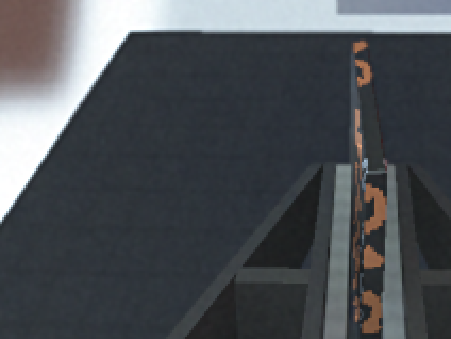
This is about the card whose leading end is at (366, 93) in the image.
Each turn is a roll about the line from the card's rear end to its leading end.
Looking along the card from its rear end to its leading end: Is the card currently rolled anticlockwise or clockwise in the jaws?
clockwise

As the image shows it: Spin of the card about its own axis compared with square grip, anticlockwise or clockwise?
anticlockwise

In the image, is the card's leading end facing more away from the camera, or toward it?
toward

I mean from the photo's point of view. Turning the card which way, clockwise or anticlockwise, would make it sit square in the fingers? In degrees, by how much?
4.8° clockwise
